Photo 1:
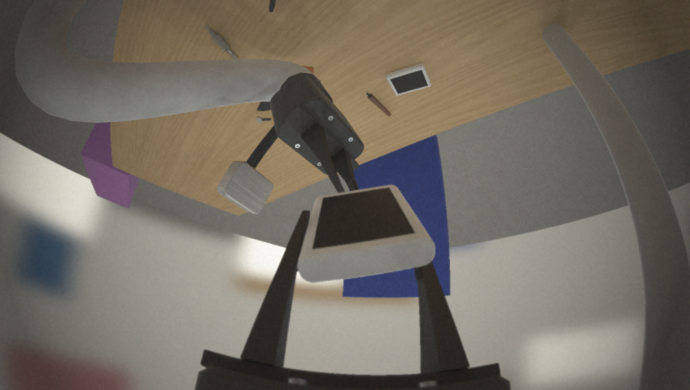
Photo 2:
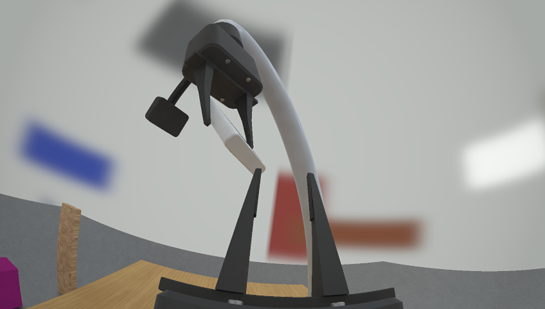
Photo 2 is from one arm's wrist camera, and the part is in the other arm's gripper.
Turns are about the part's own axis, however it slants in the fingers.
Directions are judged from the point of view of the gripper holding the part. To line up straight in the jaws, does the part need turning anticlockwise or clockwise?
Clockwise

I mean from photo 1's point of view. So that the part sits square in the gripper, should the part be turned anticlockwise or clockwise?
Clockwise
